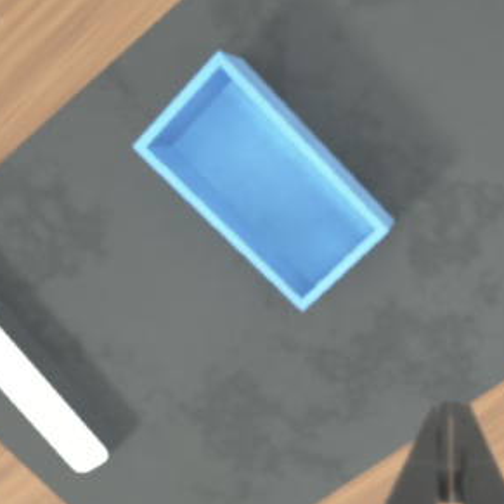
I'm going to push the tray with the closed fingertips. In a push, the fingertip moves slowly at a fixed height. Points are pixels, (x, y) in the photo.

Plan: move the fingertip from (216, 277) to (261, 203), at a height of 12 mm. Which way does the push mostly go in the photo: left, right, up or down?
up

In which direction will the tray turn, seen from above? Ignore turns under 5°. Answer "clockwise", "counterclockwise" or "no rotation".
no rotation
